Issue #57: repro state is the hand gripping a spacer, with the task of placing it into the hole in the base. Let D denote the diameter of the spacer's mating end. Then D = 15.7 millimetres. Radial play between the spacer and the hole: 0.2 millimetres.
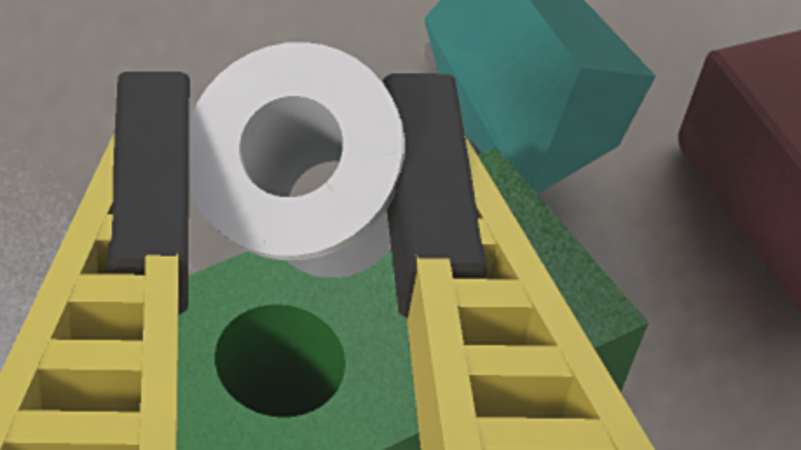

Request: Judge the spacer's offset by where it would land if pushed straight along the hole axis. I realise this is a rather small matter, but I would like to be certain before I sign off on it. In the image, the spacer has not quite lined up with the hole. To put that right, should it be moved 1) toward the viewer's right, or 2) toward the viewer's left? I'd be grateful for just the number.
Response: 2
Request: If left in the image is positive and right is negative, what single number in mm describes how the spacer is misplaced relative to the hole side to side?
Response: -4.3 mm
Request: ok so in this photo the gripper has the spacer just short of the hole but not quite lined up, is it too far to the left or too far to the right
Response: too far to the right
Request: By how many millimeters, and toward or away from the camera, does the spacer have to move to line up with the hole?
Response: 1.6 mm toward the camera.
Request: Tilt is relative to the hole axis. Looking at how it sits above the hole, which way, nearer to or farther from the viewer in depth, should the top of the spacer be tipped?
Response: Away from the viewer
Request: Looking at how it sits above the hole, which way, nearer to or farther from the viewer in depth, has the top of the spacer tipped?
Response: Toward the viewer
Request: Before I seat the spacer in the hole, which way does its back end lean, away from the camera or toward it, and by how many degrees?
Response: Toward the camera, by 25 degrees.
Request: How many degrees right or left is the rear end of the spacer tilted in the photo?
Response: 13° left.
